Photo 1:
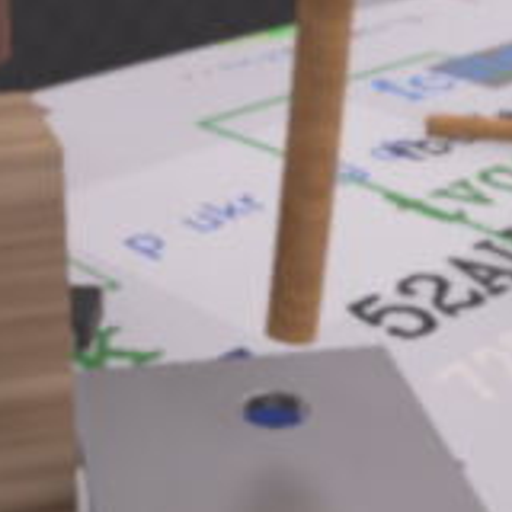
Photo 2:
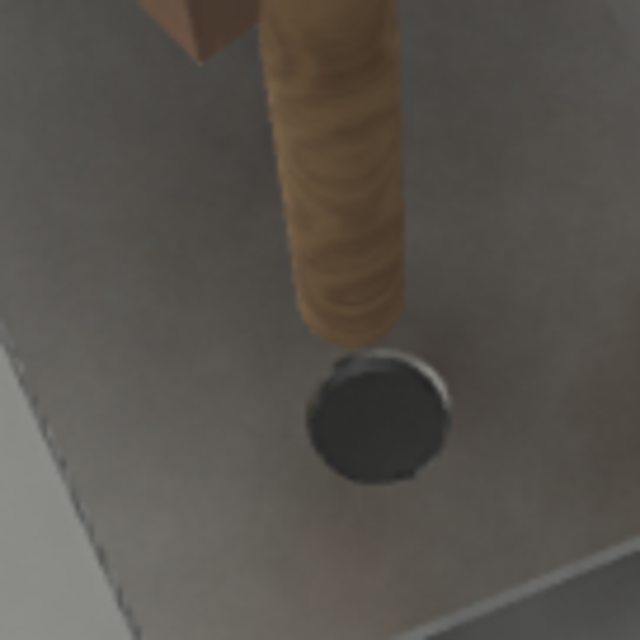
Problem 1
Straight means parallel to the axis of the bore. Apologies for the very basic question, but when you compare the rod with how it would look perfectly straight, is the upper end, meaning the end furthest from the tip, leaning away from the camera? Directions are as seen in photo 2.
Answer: No
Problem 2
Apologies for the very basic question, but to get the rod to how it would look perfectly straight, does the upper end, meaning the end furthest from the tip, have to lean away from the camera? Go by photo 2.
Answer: Yes
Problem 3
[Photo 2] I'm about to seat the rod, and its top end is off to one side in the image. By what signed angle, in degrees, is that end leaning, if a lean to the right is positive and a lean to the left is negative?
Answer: -2.0°
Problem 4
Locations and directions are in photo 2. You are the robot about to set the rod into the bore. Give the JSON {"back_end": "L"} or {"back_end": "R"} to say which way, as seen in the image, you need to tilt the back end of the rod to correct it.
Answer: {"back_end": "R"}
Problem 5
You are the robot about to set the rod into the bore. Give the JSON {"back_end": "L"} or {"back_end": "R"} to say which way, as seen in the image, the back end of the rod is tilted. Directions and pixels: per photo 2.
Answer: {"back_end": "L"}
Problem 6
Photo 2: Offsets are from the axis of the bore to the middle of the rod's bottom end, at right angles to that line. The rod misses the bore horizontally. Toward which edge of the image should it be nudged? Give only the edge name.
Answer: right
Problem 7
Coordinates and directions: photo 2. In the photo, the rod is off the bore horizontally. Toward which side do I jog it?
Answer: The right side
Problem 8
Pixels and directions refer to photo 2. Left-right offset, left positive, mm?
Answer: 2.0 mm
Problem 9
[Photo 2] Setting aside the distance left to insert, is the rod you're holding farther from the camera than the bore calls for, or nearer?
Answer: Farther
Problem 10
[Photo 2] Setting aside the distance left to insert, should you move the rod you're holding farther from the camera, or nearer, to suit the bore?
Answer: Nearer
